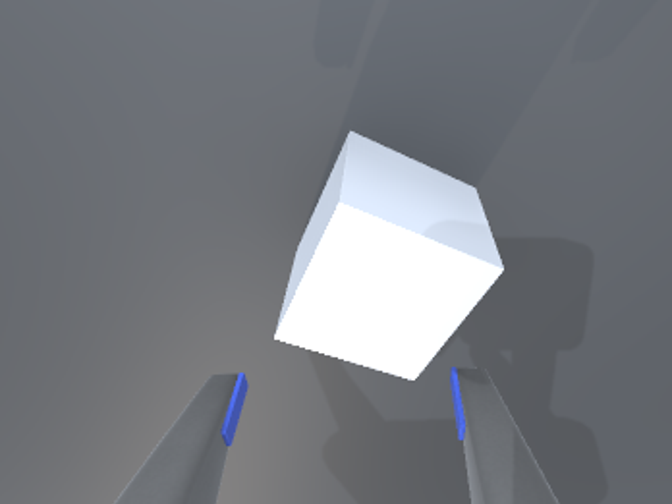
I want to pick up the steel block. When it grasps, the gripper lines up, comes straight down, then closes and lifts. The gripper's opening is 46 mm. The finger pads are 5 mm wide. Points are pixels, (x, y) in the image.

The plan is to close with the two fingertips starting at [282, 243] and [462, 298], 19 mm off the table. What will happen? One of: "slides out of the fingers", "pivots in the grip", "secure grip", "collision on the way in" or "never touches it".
secure grip
